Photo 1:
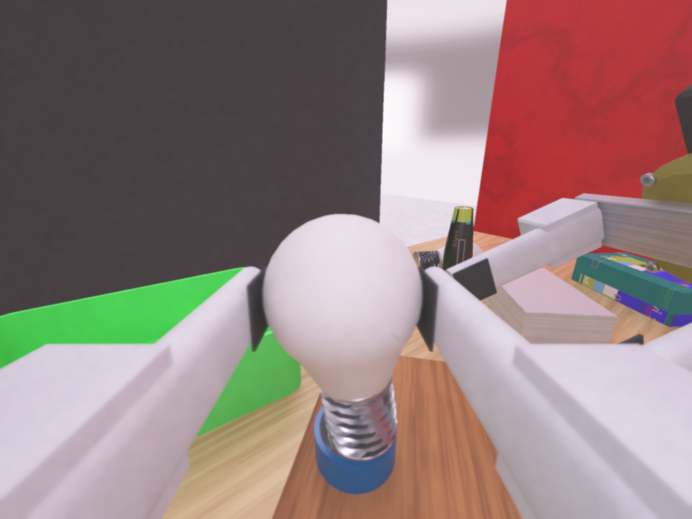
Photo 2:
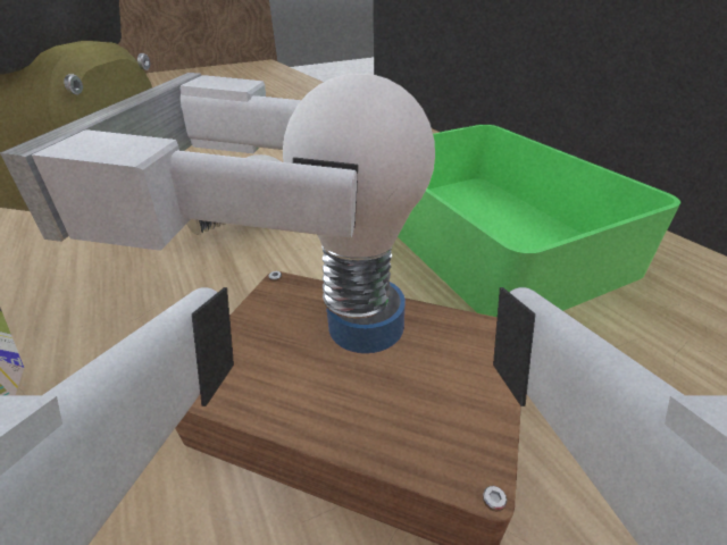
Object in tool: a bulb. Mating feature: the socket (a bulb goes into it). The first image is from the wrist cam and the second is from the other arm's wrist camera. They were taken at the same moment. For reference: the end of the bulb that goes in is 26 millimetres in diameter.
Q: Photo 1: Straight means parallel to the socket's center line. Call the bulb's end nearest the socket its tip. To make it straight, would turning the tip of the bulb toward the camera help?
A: No
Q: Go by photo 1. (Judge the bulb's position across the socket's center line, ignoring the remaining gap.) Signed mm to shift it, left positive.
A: 2.8 mm
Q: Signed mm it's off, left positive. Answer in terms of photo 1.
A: -2.8 mm
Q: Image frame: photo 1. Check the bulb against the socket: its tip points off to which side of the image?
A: Right
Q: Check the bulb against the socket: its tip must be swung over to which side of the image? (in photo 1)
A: Left
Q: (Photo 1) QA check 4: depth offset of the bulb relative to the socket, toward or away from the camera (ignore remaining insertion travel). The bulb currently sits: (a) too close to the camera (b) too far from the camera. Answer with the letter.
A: a
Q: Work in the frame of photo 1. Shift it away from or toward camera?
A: Away
